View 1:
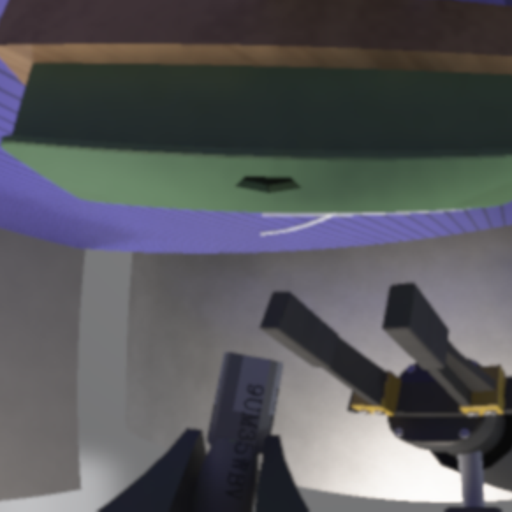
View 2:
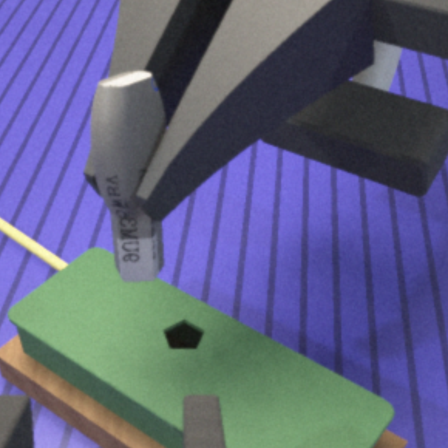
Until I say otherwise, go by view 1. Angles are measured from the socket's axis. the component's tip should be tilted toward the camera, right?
yes
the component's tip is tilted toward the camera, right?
no
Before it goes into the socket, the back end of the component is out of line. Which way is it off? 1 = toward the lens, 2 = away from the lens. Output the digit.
1
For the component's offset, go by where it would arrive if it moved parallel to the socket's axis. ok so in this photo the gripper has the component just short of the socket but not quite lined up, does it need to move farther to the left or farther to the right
farther to the right
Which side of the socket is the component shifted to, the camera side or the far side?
The far side, 15.2 mm.
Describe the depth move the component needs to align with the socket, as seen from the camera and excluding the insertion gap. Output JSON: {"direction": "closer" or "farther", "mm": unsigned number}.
{"direction": "closer", "mm": 15.2}
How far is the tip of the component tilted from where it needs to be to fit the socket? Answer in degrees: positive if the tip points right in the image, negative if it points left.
+9°
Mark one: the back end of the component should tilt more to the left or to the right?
right
